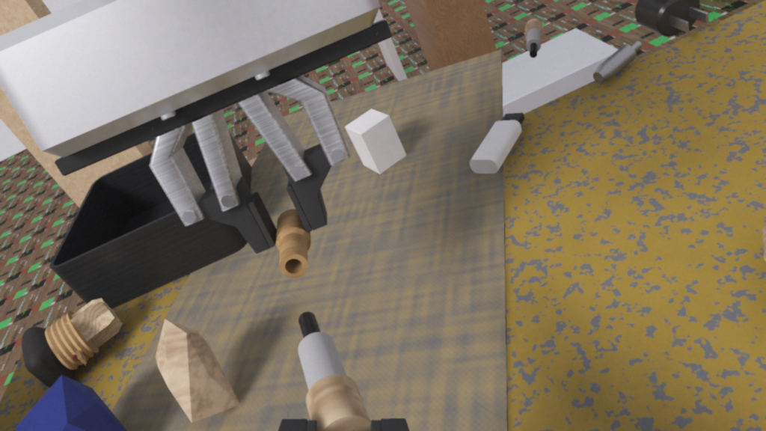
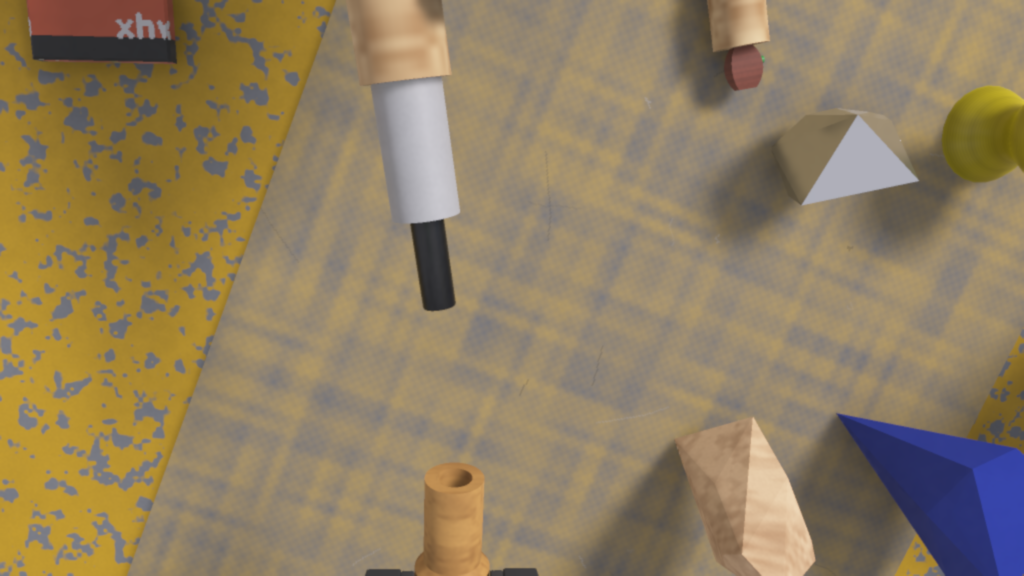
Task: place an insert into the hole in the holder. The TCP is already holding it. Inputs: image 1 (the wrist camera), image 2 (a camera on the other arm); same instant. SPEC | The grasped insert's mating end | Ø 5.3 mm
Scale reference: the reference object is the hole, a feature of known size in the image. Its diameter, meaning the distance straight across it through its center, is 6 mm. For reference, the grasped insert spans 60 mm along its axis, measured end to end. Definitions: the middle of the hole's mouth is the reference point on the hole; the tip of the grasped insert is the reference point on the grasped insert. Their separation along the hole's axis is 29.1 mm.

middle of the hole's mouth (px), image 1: (293, 266)
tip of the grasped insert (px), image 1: (306, 318)
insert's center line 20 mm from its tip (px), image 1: (320, 359)
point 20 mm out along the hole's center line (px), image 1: (294, 299)
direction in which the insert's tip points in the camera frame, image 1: [-0.30, -0.41, 0.86]
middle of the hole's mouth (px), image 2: (454, 477)
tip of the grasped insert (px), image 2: (439, 306)
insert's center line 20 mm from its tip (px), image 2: (420, 180)
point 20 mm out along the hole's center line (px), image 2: (457, 366)
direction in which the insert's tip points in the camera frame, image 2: [0.12, 0.96, 0.26]
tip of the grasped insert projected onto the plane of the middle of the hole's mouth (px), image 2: (436, 469)
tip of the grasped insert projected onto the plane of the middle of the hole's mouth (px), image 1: (304, 268)
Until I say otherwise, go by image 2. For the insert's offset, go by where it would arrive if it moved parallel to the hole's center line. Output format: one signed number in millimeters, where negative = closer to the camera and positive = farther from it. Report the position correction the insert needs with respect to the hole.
-2.6
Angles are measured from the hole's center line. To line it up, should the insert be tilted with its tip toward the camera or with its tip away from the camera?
Tilt it 2° with its tip away from the camera.
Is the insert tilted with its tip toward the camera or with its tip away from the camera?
It's tilted 2° with its tip toward the camera.
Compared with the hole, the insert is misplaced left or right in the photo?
Left
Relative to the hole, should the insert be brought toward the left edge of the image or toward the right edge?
It should be brought toward the right edge.
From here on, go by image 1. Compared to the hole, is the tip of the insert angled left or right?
Left.
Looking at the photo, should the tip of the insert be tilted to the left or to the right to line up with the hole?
To the right.
